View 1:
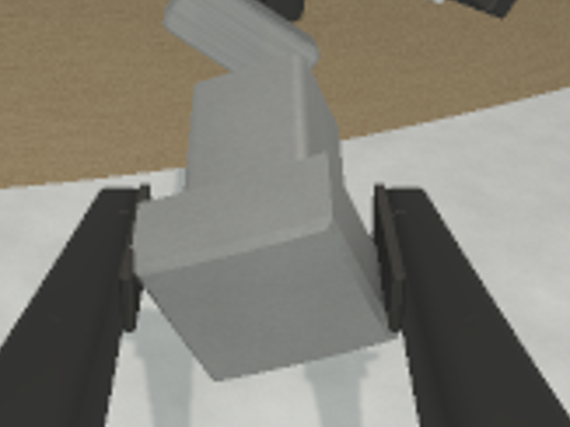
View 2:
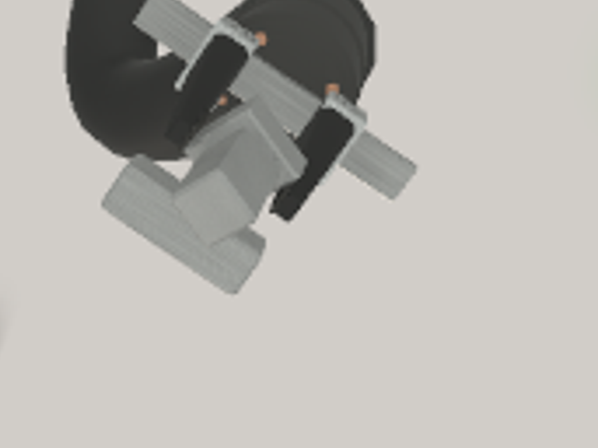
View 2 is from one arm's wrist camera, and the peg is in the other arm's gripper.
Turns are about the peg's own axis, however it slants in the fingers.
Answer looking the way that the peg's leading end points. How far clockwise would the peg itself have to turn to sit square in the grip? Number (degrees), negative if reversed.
21.6
